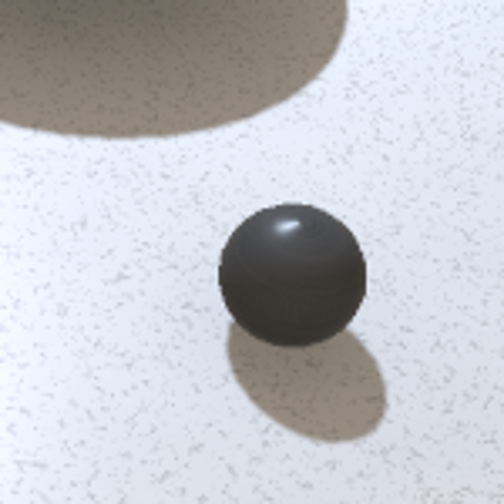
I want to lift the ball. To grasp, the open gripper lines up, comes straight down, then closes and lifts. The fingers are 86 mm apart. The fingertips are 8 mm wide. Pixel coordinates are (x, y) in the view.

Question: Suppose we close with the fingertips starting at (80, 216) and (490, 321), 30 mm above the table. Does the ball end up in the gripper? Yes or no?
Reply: No
